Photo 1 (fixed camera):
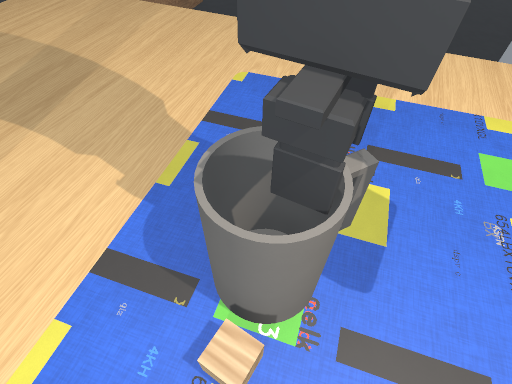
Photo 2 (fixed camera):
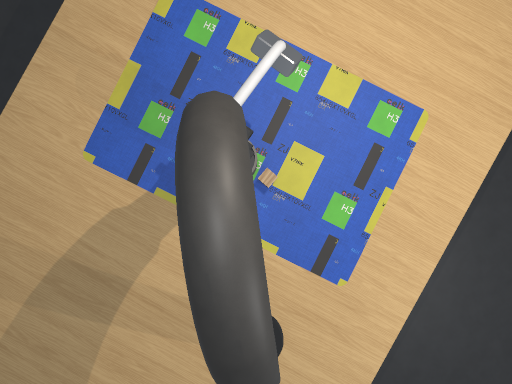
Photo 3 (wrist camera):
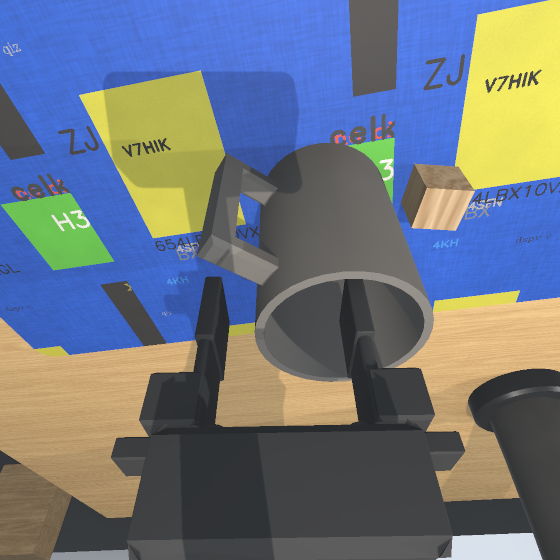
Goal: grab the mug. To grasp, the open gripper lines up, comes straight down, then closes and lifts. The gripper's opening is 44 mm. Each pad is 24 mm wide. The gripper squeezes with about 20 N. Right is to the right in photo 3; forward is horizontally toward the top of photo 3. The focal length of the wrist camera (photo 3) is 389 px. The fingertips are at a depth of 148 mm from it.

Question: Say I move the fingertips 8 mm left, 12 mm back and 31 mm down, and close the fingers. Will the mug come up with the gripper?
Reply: Yes.
